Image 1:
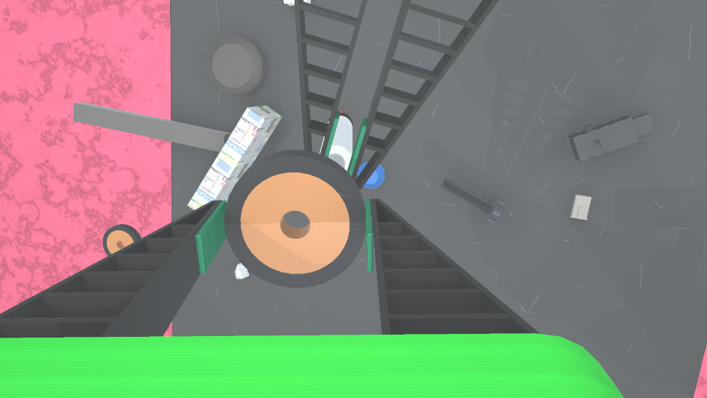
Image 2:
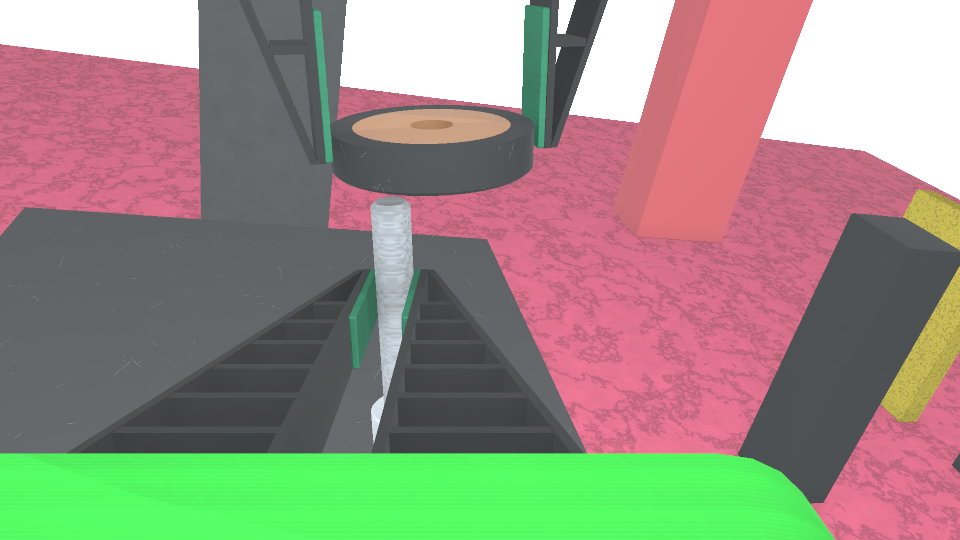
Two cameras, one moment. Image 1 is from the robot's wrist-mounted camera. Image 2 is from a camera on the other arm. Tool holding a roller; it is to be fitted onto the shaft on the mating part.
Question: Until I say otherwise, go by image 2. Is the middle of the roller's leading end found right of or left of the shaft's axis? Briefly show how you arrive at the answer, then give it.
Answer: Leading end at [433, 165], shaft at [390, 201]
Gap along the axis ≈ 7.3 mm
Pushed straight on, it lands at [434, 194]
Its miss has a component of 44.1 px right
Scale that way ≈ 4.15 px/mm
Offset = 44.1 / 4.15 = 10.6 mm
Final answer: right
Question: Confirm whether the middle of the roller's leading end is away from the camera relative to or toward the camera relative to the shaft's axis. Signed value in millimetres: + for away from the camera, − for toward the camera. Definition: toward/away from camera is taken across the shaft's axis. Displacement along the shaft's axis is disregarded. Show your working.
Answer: Image 2: leading end at [433, 165], shaft at [390, 201]
Image 1: leading end at [298, 214], shaft at [329, 203]
Let g be the gap along the axis, d the offset away from image 2's camera, and s the offset to the right in image 2
s ≈ 10.6 mm
In image 2 it looks 8.0 mm out along the axis: 0.95 g + 0.31 d - 0.01 s = 8.0
In image 1 it looks 5.5 mm out along the axis: 0.33 g + 0.94 d - 0.04 s = 5.5
Solving: g = 7.3 mm, d = 3.7 mm
Final answer: 3.7
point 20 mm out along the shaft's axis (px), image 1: [327, 223]
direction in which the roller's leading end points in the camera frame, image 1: [-0.01, -0.32, 0.95]
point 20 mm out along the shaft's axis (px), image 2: [385, 117]
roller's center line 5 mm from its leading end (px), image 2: [432, 145]
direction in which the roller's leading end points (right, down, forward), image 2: [0.01, 0.91, 0.41]
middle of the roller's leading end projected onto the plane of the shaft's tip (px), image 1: [300, 207]
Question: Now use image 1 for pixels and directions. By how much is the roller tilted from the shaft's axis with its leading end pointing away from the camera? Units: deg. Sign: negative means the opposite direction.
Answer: 0
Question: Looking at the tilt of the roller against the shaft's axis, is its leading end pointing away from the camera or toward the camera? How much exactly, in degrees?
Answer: 0°
